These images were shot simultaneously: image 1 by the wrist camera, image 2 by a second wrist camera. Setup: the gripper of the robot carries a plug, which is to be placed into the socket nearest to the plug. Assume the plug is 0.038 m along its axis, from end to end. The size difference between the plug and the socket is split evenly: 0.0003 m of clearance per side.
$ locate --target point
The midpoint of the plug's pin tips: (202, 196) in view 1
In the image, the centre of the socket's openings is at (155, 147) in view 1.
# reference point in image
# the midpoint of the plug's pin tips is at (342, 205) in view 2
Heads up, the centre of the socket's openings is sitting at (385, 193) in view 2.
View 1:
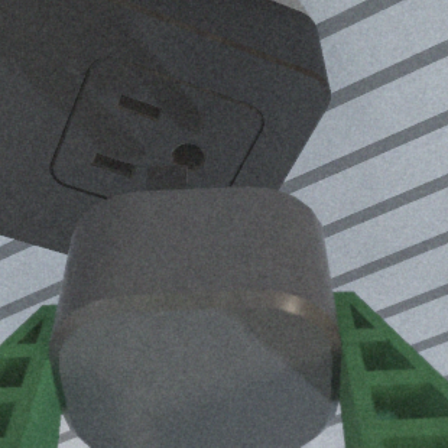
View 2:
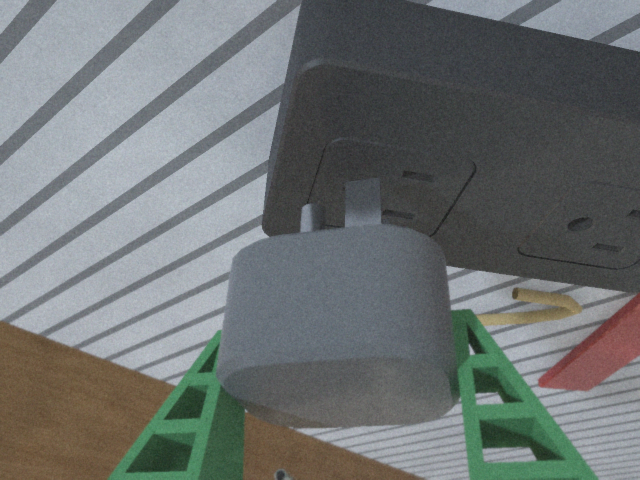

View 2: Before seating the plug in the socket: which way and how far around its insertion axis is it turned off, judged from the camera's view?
counterclockwise 26°
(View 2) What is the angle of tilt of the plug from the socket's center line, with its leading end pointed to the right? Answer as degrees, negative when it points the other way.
0
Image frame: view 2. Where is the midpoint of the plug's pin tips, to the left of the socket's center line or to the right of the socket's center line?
left
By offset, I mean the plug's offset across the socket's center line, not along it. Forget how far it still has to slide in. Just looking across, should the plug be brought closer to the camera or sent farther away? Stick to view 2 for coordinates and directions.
farther away
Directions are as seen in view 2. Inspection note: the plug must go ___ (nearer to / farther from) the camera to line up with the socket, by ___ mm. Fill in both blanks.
Farther from, 4.6 mm
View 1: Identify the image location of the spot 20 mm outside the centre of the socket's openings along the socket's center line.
(147, 227)
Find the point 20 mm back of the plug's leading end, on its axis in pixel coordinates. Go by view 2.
(341, 295)
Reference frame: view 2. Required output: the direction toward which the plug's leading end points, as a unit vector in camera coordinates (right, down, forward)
[0.03, -0.82, 0.57]
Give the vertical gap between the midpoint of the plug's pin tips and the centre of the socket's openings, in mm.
6.4 mm
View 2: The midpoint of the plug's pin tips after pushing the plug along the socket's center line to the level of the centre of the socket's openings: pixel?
(343, 180)
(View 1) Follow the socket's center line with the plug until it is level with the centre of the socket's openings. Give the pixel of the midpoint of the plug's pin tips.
(202, 173)
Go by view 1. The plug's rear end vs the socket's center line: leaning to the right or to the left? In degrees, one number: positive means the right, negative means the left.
0
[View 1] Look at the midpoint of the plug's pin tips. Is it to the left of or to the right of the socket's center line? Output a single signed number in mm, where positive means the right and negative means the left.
8.3
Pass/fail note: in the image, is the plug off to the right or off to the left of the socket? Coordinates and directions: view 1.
Off to the right
